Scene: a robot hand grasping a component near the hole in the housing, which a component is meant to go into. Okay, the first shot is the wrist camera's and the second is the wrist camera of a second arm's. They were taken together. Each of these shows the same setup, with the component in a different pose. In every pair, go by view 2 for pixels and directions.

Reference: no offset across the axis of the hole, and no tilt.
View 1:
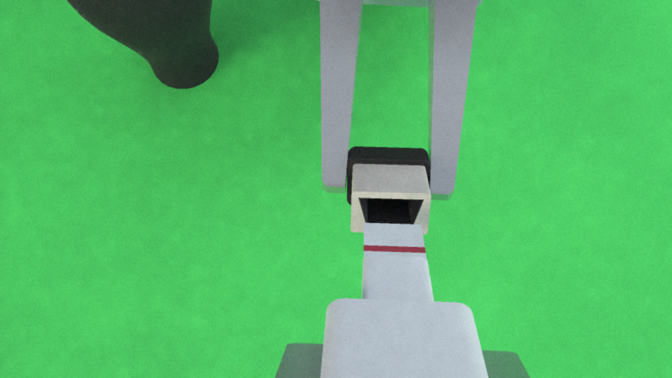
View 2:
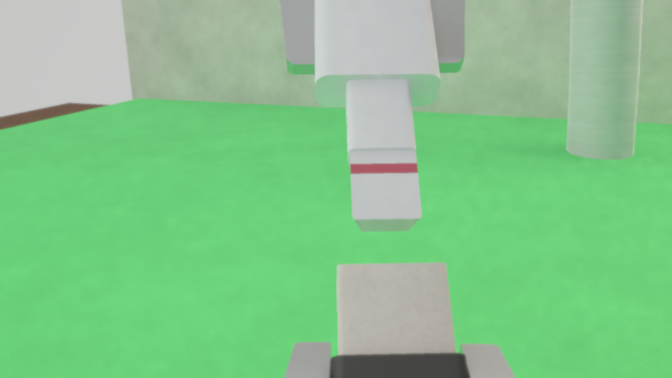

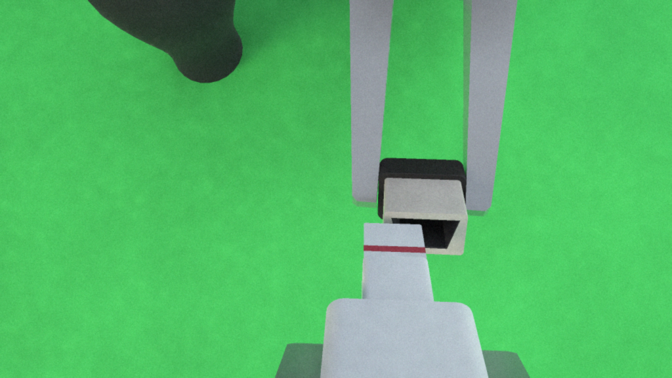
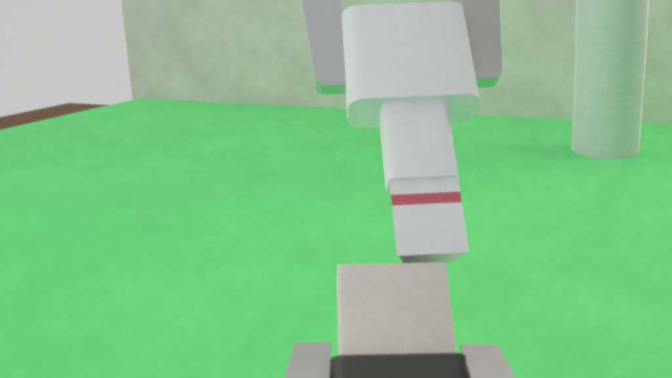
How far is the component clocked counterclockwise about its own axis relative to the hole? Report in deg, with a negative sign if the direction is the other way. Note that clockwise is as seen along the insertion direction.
-1
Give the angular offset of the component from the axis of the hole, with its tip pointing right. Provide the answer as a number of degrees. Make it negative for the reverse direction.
1
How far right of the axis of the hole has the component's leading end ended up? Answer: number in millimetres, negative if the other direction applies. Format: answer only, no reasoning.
8
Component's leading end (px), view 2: (430, 258)
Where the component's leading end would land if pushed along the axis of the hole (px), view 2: (431, 271)

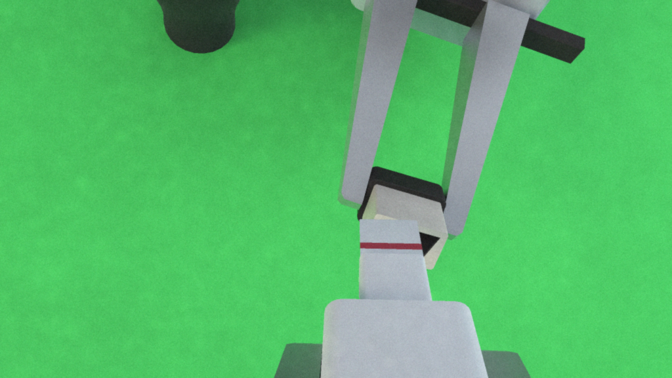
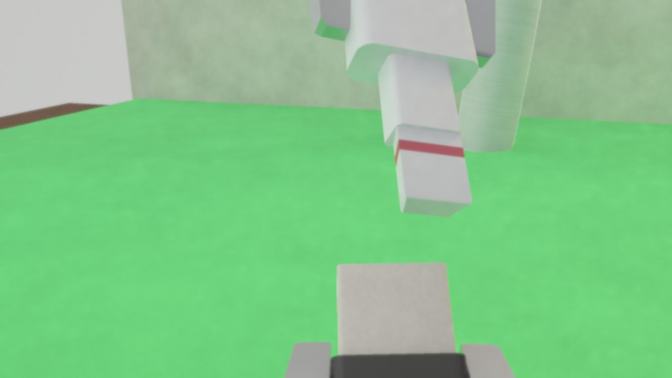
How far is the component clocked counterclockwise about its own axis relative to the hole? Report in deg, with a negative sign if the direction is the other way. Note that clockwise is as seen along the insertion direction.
16
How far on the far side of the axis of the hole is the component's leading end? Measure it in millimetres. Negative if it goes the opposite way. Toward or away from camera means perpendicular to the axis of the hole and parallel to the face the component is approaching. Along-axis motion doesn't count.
-7
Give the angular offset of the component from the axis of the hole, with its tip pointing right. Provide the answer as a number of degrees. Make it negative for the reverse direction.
2
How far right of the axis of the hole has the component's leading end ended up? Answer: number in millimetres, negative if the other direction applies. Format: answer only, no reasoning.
9
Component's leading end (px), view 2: (432, 208)
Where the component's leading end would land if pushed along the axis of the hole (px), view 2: (437, 258)

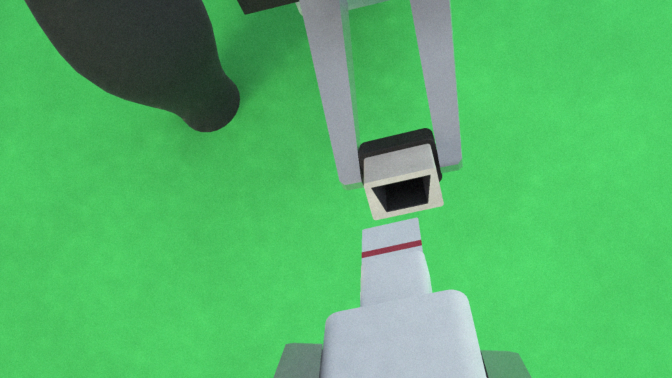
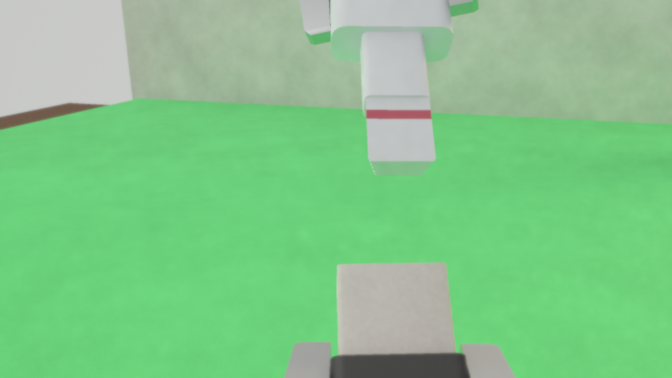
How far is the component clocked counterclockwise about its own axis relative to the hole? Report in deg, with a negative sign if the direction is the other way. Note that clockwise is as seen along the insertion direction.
1
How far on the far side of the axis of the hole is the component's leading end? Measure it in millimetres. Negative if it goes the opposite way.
-2
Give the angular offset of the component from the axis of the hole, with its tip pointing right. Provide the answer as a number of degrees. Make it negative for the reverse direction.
0
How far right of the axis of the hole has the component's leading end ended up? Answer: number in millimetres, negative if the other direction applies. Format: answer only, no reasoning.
4
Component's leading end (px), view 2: (400, 168)
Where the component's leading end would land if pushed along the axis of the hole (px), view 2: (408, 270)
